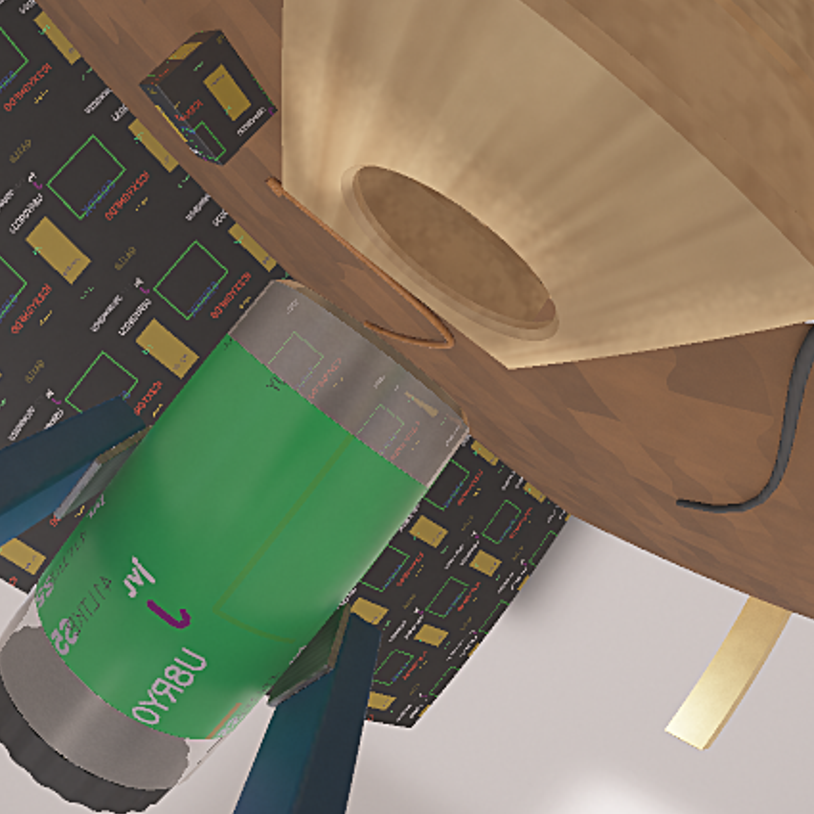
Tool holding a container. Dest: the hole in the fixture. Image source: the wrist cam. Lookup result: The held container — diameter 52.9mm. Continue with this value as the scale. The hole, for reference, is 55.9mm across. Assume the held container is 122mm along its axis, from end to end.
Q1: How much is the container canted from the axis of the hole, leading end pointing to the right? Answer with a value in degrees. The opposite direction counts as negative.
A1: 0
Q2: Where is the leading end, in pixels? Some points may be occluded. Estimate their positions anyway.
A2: (372, 353)
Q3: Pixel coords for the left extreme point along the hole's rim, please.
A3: (347, 187)
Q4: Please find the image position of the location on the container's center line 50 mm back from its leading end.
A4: (232, 533)
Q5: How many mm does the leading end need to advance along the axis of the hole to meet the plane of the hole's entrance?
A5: 26 mm
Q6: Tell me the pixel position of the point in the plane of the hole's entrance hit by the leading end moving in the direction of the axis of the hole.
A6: (442, 261)
